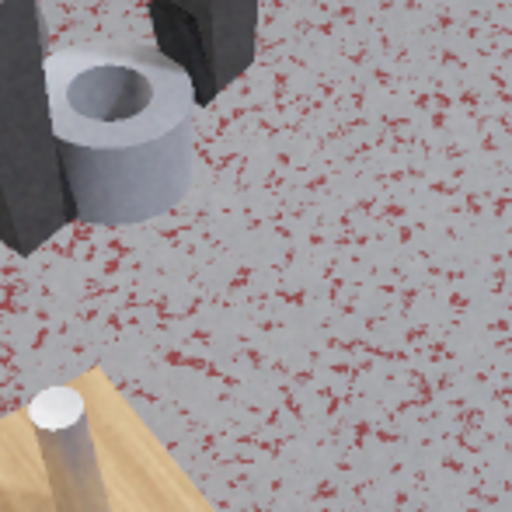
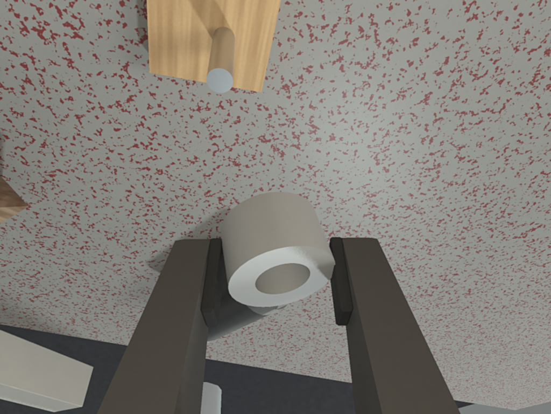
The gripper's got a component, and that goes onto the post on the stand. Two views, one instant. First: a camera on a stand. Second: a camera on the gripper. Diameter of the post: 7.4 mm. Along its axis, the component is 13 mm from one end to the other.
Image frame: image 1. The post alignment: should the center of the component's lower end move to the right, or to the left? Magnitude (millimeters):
left, 14 mm
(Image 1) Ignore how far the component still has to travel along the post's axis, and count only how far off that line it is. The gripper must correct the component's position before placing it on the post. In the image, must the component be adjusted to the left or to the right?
To the left
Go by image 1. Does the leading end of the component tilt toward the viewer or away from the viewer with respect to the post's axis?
toward
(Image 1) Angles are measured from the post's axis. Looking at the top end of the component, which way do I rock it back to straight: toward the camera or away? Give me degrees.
Toward the camera, 5°
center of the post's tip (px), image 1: [56, 407]
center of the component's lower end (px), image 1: [112, 171]
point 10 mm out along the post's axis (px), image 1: [44, 363]
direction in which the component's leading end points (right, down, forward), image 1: [-0.10, 0.71, 0.70]
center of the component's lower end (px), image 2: [268, 225]
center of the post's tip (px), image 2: [219, 80]
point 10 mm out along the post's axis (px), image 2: [217, 100]
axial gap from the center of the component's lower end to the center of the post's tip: 46 mm
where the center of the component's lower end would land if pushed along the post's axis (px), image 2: [262, 107]
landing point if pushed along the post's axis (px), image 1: [161, 389]
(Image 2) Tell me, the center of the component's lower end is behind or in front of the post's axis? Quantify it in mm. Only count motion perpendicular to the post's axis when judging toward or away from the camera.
behind, 8 mm
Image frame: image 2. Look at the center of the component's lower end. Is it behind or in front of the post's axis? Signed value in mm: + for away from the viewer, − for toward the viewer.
8
